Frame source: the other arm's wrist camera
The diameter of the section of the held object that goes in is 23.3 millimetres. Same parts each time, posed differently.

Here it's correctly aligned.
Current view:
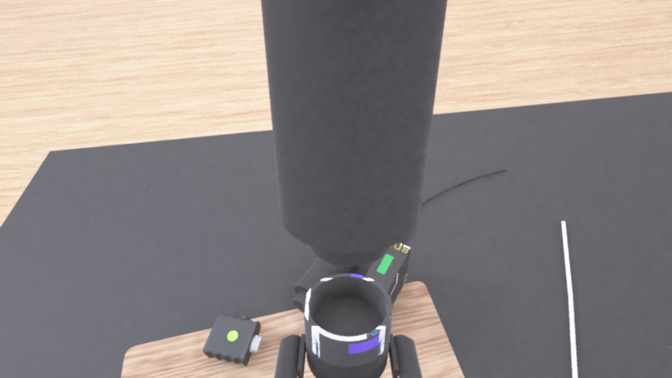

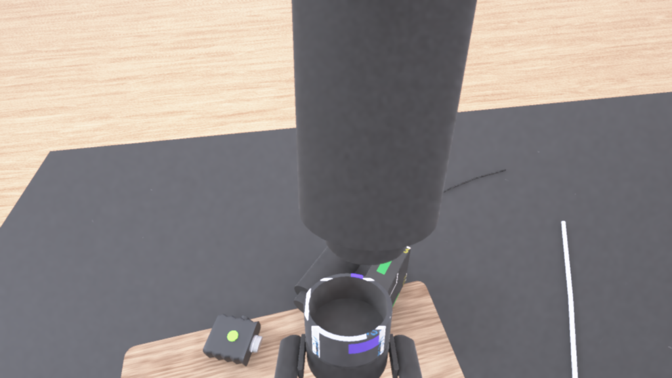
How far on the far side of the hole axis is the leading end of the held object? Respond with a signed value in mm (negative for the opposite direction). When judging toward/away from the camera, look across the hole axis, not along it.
0.4
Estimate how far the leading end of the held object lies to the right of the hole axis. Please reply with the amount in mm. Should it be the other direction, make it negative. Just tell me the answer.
4.6
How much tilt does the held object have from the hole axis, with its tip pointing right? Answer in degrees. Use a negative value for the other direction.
-1
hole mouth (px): (347, 303)
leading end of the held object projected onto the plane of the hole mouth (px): (362, 303)
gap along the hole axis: 24.8 mm

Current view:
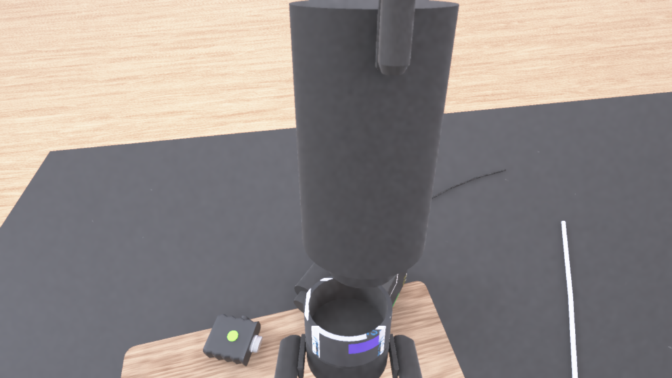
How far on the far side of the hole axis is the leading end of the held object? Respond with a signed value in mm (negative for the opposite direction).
7.8
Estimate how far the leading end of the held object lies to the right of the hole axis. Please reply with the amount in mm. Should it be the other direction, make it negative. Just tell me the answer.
4.0
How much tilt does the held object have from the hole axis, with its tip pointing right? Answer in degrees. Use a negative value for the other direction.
0
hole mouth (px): (347, 303)
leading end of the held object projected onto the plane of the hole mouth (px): (361, 286)
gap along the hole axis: 9.8 mm

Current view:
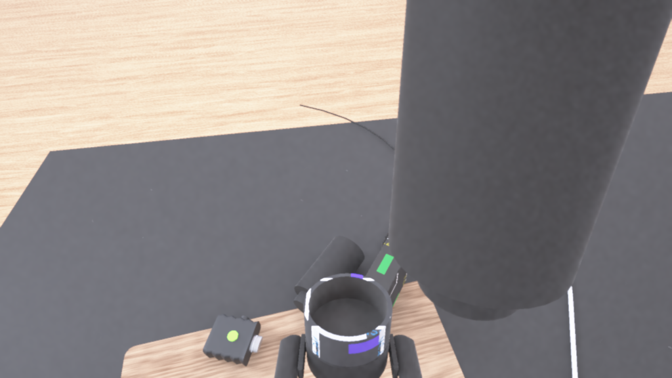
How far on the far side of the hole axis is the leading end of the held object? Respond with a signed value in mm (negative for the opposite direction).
-15.5
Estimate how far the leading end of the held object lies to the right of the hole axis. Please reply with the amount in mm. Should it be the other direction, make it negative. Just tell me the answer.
29.8
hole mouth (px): (347, 303)
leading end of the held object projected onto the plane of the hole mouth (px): (448, 366)
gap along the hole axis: 29.0 mm

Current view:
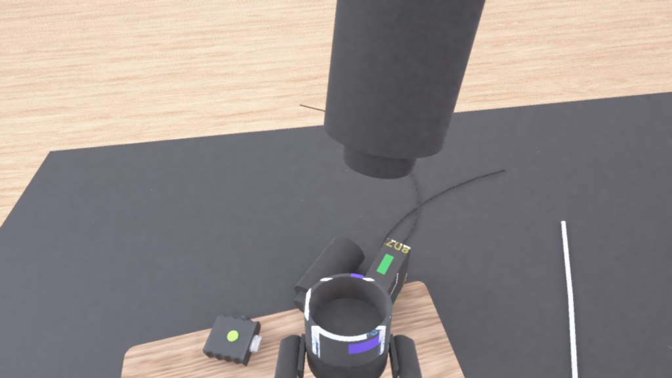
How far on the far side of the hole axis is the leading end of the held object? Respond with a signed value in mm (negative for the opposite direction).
24.3
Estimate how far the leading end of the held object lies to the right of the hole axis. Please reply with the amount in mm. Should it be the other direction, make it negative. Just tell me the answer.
7.5
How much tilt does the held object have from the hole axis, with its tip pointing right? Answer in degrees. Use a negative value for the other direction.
-7
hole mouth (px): (347, 303)
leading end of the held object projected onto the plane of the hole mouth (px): (372, 254)
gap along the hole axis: 37.4 mm

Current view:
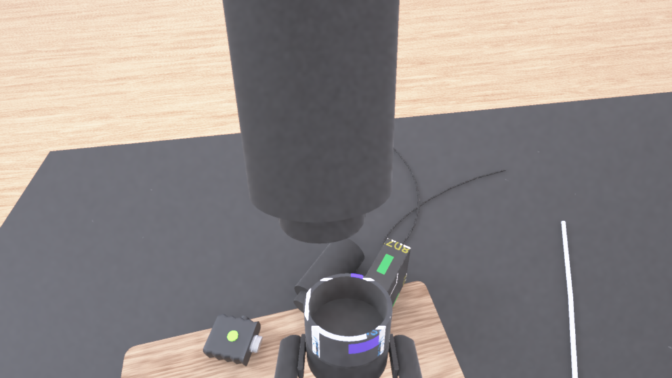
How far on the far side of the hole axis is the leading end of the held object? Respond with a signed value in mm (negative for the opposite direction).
0.4
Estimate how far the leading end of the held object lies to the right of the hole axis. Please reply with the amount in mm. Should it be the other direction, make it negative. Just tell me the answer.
-7.3
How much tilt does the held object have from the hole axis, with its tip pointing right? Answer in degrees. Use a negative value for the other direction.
1
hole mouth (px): (347, 303)
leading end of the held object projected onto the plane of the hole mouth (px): (324, 302)
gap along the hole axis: 30.7 mm

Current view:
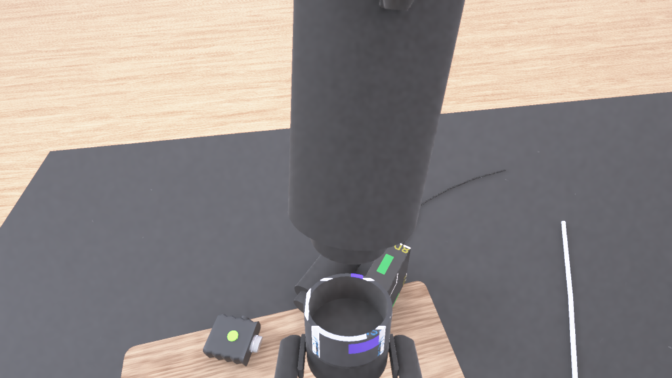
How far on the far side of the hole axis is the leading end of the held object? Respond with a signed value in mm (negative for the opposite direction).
5.9
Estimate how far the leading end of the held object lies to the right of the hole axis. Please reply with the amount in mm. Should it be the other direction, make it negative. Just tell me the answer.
-0.1
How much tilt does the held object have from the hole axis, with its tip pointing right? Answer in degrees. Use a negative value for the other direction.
-5
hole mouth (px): (347, 303)
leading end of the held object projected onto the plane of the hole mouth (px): (347, 289)
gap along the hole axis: 19.9 mm

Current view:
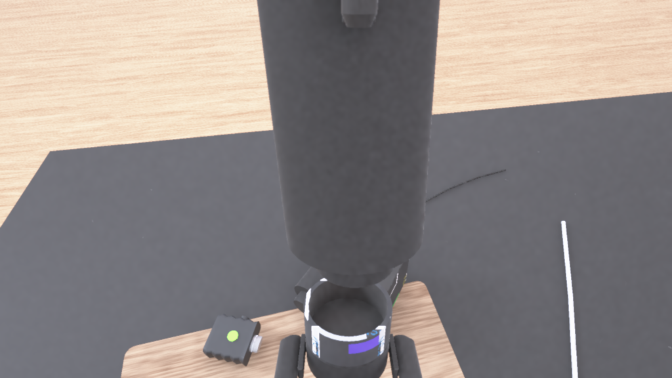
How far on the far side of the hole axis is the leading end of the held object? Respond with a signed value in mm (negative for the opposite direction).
-1.3
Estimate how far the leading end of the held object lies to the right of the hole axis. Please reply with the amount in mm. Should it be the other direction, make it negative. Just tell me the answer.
1.9
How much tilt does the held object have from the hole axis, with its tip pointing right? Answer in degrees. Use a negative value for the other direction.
3
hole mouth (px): (347, 303)
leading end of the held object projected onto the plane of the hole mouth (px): (353, 307)
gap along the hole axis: 18.2 mm
